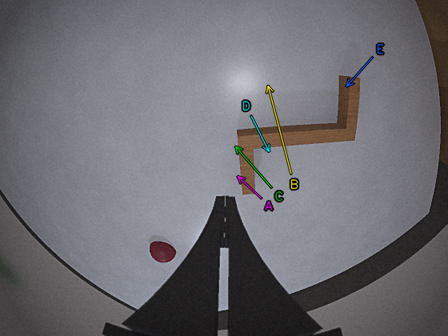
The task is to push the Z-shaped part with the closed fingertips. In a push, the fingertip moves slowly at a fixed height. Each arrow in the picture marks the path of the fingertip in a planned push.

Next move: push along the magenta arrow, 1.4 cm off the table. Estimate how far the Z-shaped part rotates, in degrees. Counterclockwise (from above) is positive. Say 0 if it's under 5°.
-14
